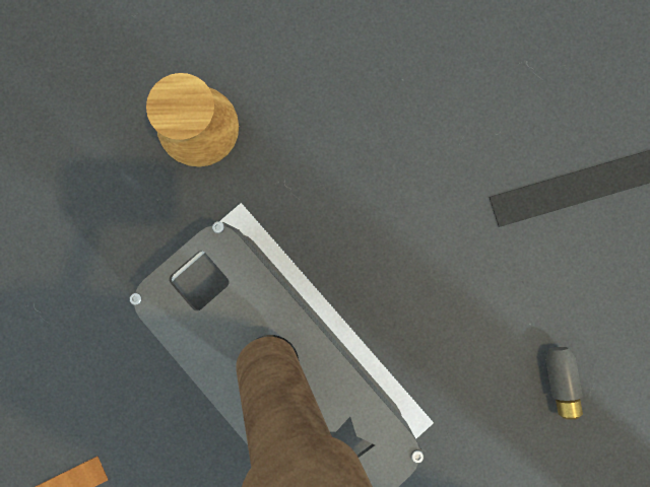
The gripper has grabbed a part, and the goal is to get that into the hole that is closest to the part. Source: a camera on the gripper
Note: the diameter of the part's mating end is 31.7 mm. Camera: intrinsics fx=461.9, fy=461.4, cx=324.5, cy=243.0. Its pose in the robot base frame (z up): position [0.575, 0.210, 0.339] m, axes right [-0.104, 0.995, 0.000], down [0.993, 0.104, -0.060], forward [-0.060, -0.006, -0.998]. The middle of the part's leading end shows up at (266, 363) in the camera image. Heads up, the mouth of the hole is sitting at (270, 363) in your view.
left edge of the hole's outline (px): (241, 363)
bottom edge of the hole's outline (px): (270, 392)
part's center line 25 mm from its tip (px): (273, 387)
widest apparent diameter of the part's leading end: 54 px
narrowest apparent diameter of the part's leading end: 47 px
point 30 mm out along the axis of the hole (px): (263, 375)
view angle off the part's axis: 28°
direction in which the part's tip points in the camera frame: [-0.26, -0.22, 0.94]
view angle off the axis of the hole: 13°
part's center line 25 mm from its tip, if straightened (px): (259, 373)
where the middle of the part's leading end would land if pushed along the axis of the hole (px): (270, 357)
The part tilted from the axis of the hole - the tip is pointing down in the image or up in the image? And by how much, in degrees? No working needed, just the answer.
16° up
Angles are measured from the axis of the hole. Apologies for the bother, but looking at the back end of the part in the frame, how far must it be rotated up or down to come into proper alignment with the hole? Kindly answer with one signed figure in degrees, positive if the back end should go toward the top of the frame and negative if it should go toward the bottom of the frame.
+16°
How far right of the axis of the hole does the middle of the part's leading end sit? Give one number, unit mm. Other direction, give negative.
0
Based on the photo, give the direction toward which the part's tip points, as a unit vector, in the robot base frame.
[-0.25, -0.28, -0.93]
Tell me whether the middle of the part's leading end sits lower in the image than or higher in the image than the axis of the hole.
higher
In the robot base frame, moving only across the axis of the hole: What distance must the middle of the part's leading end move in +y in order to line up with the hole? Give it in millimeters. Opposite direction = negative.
1
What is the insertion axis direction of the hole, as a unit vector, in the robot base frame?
[0.00, 0.00, -1.00]
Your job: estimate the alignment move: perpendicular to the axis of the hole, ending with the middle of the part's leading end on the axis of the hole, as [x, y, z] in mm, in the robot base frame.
[3.5, 0.6, 0.0]
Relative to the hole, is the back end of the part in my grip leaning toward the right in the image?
Yes
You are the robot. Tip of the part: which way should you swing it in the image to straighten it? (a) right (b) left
a
